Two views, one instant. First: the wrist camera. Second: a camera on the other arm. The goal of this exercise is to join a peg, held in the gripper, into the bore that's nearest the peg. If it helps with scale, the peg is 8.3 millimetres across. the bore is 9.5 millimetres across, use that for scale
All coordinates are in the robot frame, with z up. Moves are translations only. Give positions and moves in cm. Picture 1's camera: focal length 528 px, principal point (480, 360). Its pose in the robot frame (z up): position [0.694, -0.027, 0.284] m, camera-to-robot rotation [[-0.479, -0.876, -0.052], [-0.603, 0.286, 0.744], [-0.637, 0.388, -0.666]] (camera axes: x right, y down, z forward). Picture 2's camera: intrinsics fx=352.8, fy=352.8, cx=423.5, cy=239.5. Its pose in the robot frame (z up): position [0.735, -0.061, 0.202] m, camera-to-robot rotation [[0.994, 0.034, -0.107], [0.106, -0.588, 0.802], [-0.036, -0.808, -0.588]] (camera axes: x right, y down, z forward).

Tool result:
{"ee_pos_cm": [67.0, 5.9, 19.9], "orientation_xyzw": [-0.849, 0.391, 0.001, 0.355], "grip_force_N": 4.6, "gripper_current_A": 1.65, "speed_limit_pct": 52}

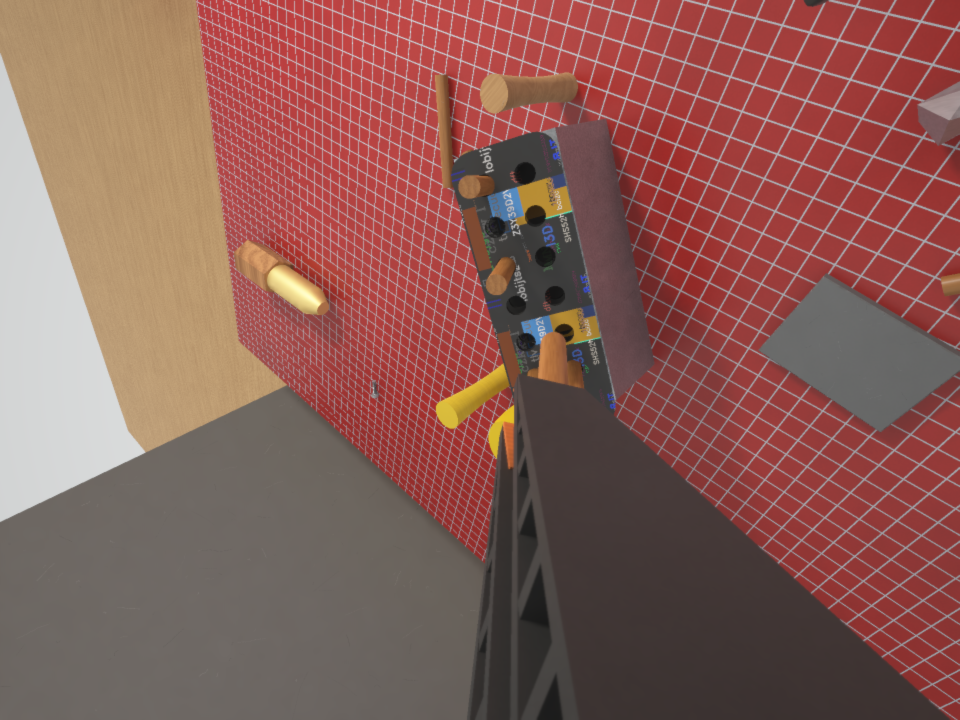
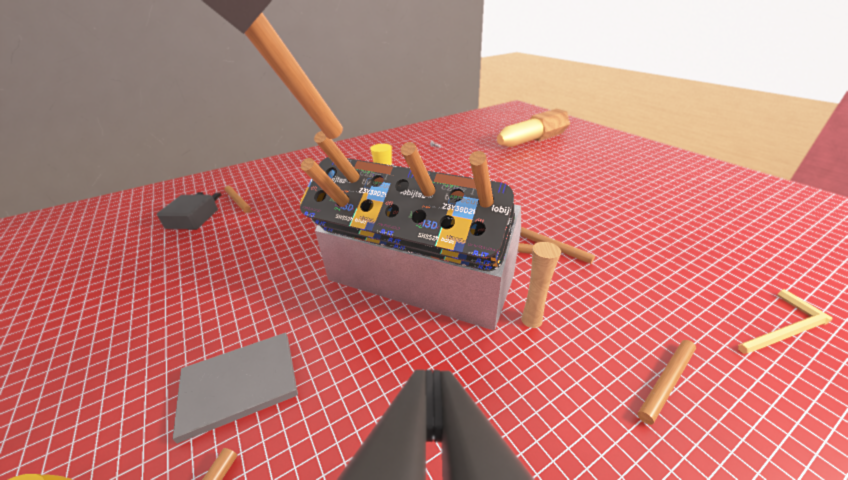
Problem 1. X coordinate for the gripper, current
67.0
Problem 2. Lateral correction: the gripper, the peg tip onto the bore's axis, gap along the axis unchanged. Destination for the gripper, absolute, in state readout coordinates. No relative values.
[67.0, 5.9, 19.9]
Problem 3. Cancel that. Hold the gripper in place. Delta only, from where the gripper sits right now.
[0.0, 0.0, 0.0]
